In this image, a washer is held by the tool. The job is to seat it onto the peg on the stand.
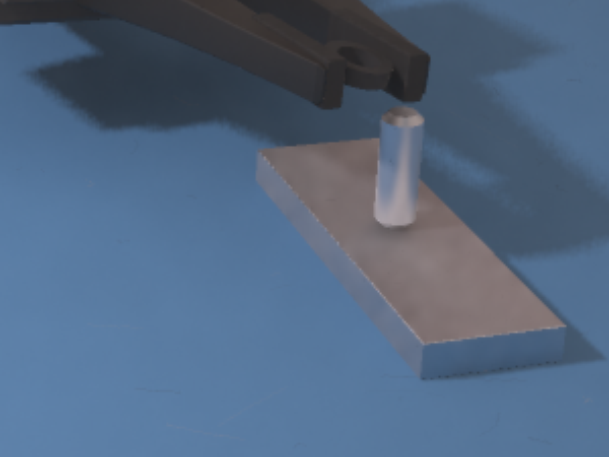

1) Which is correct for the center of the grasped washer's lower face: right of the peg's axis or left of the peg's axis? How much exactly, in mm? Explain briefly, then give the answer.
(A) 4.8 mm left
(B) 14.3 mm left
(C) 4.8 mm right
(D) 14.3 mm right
Leading end at [353, 73], peg at [403, 111]
Gap along the axis ≈ 10.2 mm
Pushed straight on, it lands at [350, 109]
Its miss has a component of 52.7 px left
Scale that way ≈ 3.69 px/mm
Offset = 52.7 / 3.69 = 14.3 mm
Answer: B
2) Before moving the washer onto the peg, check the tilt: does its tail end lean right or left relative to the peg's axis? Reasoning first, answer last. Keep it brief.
Leading end at [353, 73]
10 mm back along its center line: [364, 40]
If it were straight, that would be at [355, 38]
The difference has a component of 8.9 px right
At about 3.74 px/mm, that's 8.9 / 3.74 = 2.4 mm
Its tail end leans asin(2.4 / 10) = 14° that way, so its leading end points left
Answer: Right
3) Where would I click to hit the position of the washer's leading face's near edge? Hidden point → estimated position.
[351, 87]
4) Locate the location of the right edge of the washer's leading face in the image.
[387, 84]
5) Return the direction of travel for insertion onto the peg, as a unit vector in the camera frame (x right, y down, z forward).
[-0.04, 0.91, 0.41]
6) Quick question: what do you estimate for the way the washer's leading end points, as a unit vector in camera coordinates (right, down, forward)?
[-0.27, 0.86, 0.43]
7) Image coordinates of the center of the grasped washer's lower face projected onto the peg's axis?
[406, 76]
